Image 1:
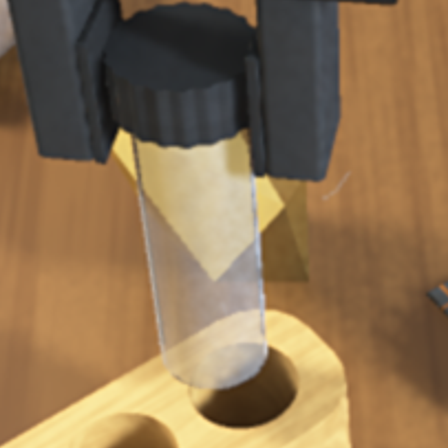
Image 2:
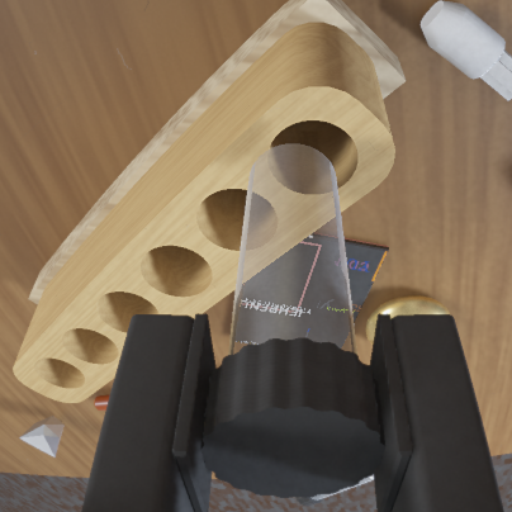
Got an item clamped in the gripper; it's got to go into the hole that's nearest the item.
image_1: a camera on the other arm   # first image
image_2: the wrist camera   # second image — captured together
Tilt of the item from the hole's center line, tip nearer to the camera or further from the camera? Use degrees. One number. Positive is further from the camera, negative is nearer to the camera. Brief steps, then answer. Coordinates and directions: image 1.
If it were straight, the item would be seen about 40° from end-on
It's seen about 44° from end-on
Its rear end leans 44 - 40 = 4° further from the camera, so its tip points nearer to the camera
Final answer: -4

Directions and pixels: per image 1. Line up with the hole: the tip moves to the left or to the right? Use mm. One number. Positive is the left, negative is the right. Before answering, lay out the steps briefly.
Tip at [215, 354], hole at [243, 384]
Gap along the axis ≈ 8.3 mm
Pushed straight in, it lands at [220, 382]
Its miss has a component of 23.0 px to the left
Scale that way ≈ 5.36 px/mm
Offset = 23.0 / 5.36 = 4.3 mm
Final answer: -4.3

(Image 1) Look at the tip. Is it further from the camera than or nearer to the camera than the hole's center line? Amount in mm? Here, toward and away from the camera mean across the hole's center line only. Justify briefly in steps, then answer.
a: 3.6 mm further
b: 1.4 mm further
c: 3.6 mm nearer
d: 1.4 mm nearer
Image 1: tip at [215, 354], hole at [243, 384]
Image 2: tip at [292, 180], hole at [313, 159]
Let g be the gap along the axis, d the offset away from image 1's camera, and s the offset to the right in image 1
s ≈ -4.3 mm
In image 1 it looks 6.2 mm out along the axis: 0.63 g + 0.78 d + 0.01 s = 6.2
In image 2 it looks 4.5 mm out along the axis: 0.56 g - 0.8 d - 0.23 s = 4.5
Solving: g = 8.2 mm, d = 1.4 mm
Final answer: b
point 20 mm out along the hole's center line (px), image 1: [232, 315]
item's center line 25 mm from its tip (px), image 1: [204, 253]
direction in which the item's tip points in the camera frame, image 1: [-0.01, 0.69, 0.73]
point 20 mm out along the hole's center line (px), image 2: [313, 214]
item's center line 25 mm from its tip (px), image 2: [292, 251]
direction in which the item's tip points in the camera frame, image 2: [0.00, -0.64, 0.77]
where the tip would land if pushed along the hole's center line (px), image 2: [293, 159]

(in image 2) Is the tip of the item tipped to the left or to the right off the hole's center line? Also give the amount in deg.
left, 1 degree

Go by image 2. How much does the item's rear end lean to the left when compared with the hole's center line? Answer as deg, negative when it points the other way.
-1

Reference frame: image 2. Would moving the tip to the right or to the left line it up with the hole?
right

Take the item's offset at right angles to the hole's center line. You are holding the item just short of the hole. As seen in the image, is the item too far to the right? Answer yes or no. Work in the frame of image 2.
No
